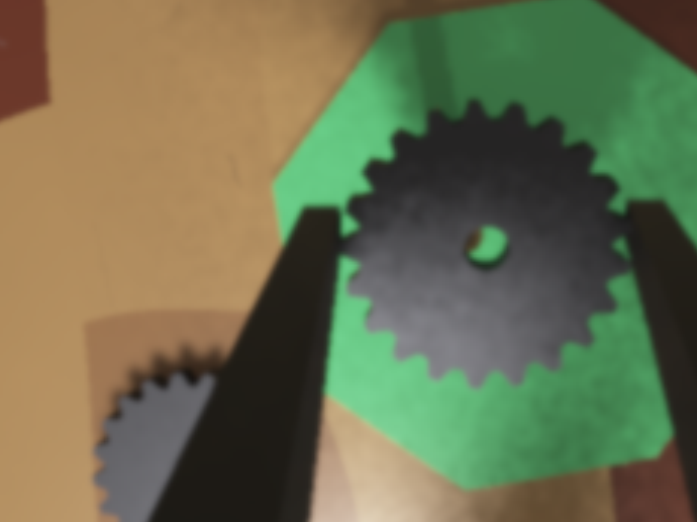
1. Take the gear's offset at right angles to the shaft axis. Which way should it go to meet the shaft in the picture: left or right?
Left
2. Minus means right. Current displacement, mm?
-3 mm
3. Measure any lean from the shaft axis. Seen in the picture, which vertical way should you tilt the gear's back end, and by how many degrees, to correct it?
Up, 7°
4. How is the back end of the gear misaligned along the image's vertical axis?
Tilted down
